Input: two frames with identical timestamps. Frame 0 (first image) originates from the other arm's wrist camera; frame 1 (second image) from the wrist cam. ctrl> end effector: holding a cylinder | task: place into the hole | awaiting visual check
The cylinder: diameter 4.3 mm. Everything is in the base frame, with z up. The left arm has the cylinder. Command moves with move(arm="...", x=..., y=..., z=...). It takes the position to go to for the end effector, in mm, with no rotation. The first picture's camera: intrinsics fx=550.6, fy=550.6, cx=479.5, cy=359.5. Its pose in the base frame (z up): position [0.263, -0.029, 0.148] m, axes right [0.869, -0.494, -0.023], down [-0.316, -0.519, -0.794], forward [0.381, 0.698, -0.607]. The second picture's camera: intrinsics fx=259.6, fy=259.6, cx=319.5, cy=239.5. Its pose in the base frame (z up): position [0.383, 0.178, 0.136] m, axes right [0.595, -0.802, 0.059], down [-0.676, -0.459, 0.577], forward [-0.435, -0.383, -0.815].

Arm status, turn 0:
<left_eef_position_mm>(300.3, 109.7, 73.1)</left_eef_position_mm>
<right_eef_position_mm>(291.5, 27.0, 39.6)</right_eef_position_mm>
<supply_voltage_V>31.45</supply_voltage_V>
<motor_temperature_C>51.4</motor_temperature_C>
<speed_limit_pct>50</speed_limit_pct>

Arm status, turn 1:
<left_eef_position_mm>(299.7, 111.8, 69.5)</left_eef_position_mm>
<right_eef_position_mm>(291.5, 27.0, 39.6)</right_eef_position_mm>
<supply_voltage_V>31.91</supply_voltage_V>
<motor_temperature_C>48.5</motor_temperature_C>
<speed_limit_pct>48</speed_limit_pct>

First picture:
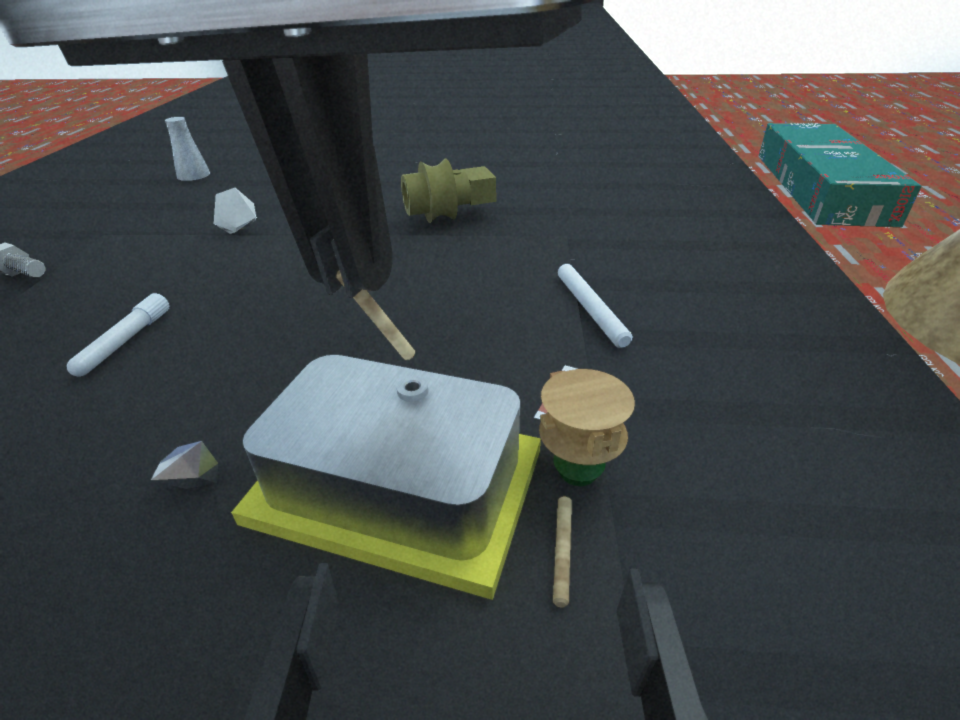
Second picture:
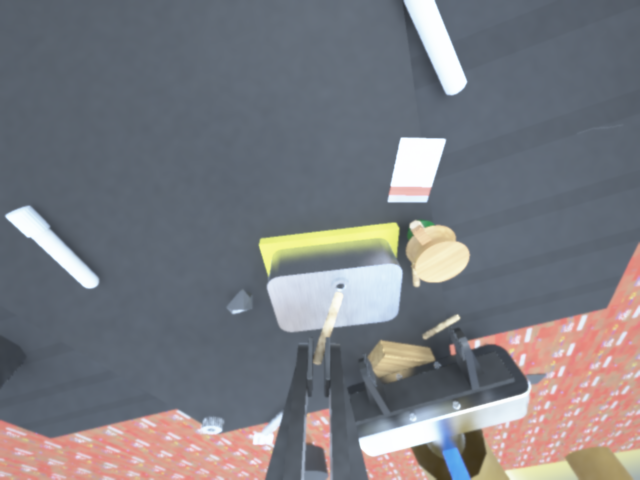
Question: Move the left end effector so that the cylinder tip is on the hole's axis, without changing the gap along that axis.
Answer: move(arm="left", x=297.6, y=107.8, z=69.5)
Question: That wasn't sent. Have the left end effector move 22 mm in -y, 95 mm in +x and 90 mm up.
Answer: move(arm="left", x=394.7, y=89.8, z=159.5)
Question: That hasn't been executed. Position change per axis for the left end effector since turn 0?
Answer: (-0.6, 2.1, -3.6)
